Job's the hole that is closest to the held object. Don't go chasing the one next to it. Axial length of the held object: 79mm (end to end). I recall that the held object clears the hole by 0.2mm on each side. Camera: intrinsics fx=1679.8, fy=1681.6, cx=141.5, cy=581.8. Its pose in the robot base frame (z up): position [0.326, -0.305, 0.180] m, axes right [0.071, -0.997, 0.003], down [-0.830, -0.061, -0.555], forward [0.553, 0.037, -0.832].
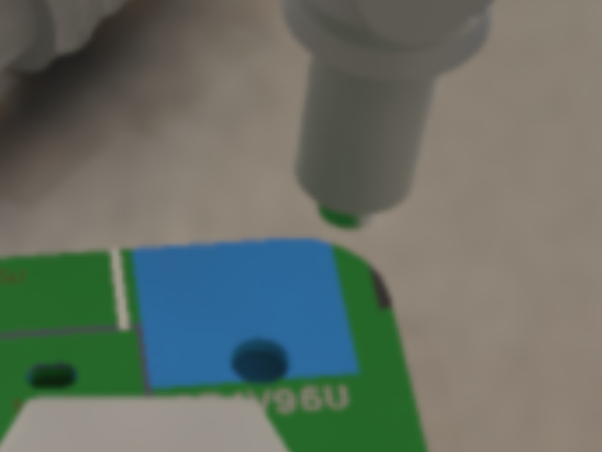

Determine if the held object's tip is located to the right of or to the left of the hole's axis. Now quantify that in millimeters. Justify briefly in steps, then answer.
Leading end at (347,206), hole at (260,361)
Gap along the axis ≈ 29.8 mm
Pushed straight in, it lands at (324,371)
Its miss has a component of 64.9 px right
Scale that way ≈ 7.45 px/mm
Offset = 64.9 / 7.45 = 8.7 mm
So: right, 8.7 mm
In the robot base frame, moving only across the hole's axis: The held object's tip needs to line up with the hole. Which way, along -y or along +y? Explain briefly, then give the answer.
Move right ≈ -8.7 mm, along [-0.07, -1.00, 0.00]
Move to the far side ≈ 0.6 mm, along [1.00, -0.07, 0.00]
y: -8.7 × -1.0 + 0.6 × -0.07 = 8.7 mm
So: +y
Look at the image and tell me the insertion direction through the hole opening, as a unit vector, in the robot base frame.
[0.00, 0.00, -1.00]
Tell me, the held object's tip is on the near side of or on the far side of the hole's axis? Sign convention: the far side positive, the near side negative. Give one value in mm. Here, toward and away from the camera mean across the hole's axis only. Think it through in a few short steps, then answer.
Leading end at (347,206), hole at (260,361)
Gap along the axis ≈ 29.8 mm
Pushed straight in, it lands at (324,371)
Its miss has a component of 3.2 px to the near side
Scale that way ≈ 5.64 px/mm
Offset = 3.2 / 5.64 = 0.6 mm
So: -0.6
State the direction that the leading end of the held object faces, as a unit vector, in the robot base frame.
[0.03, 0.03, -1.00]
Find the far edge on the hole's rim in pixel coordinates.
(263,338)
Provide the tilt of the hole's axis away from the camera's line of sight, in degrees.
41 deg
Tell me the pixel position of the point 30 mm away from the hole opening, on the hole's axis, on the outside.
(275,195)
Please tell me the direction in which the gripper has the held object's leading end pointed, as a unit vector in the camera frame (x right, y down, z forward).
[-0.03, 0.53, 0.85]
